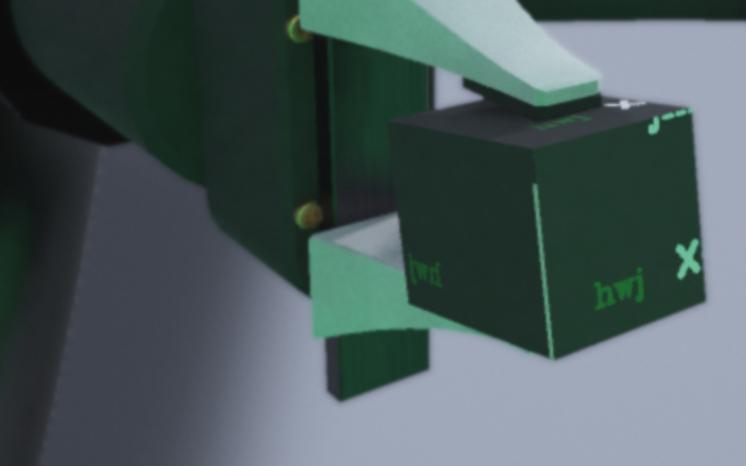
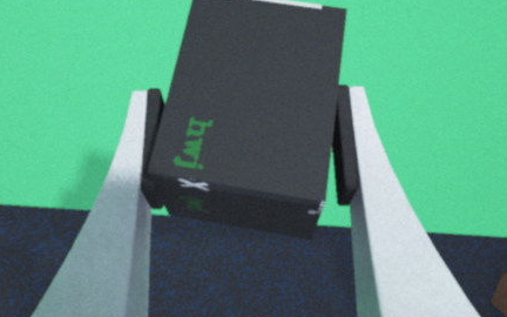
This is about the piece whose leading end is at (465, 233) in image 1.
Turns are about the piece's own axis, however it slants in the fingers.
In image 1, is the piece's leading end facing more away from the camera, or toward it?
Toward
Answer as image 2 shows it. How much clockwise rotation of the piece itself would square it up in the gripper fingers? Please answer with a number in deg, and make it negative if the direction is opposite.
-11
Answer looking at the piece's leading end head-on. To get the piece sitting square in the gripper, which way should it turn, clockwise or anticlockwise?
Clockwise
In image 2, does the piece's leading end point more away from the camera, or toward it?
Away
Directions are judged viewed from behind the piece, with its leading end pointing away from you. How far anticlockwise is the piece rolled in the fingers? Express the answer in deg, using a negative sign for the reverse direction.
-11
